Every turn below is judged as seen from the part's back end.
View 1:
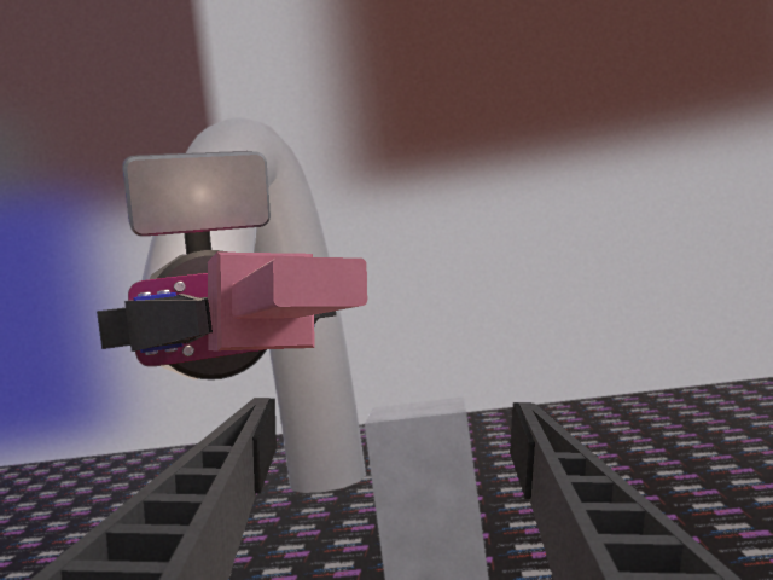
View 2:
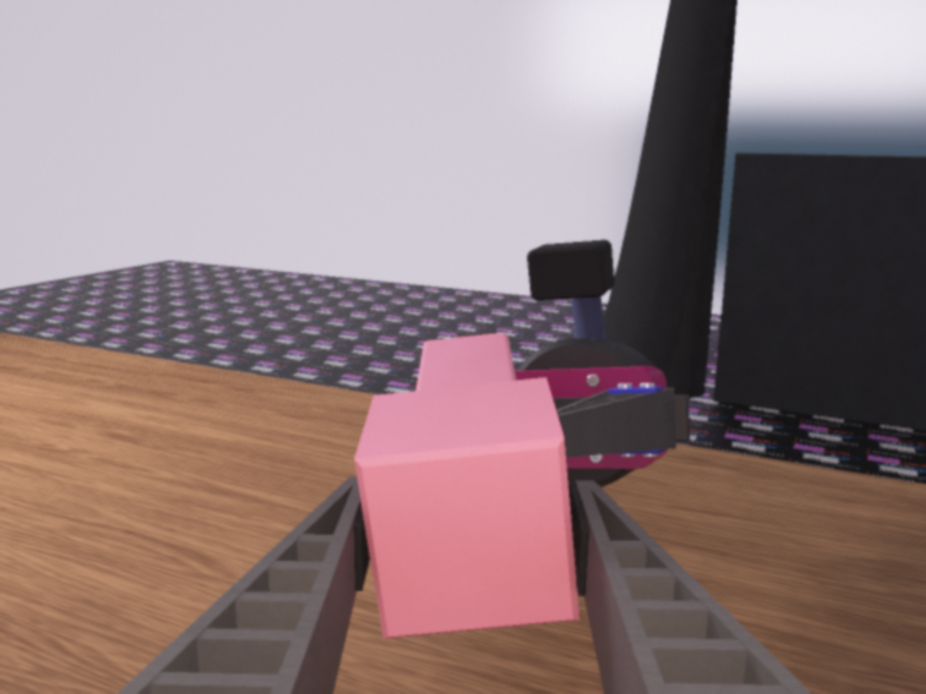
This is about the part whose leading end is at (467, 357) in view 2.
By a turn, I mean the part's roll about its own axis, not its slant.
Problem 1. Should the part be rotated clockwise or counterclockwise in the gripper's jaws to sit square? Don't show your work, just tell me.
Clockwise
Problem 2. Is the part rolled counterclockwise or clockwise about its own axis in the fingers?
Counterclockwise
